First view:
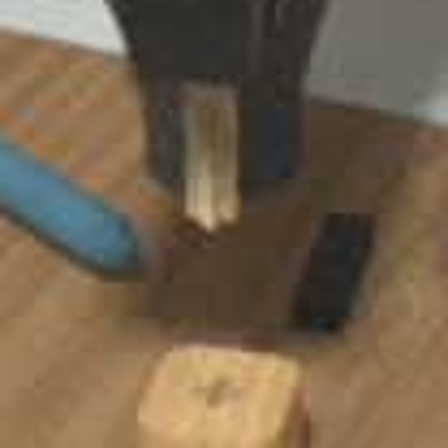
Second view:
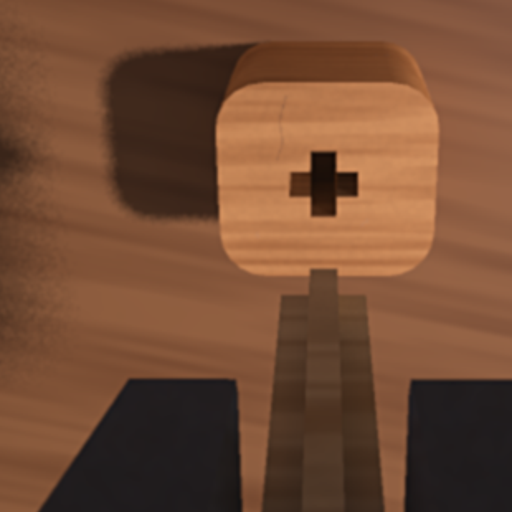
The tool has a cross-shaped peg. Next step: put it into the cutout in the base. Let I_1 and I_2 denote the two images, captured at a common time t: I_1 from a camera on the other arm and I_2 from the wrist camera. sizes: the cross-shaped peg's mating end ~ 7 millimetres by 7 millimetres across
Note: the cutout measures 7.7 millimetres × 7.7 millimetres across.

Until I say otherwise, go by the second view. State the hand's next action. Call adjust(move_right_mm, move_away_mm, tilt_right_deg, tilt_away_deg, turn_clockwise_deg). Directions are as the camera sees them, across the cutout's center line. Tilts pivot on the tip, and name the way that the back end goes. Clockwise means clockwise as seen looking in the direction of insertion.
adjust(0.0, 0.1, 0, 0, 0)
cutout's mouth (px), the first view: (219,392)
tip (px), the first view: (213,214)
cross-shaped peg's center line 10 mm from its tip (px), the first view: (211,153)
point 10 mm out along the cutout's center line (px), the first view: (217,338)
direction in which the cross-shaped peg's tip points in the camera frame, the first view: [0.00, 0.75, 0.67]
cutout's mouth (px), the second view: (323,184)
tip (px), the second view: (323,307)
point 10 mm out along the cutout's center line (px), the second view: (323,216)
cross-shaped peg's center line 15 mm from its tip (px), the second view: (323,400)
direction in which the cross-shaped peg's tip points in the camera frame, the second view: [0.01, -0.41, 0.91]
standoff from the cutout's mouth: 31 mm
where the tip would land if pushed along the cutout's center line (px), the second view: (323,184)
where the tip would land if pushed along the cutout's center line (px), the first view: (220,392)
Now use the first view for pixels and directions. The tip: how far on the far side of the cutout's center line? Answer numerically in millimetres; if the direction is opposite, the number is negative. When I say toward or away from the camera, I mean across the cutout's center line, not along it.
0
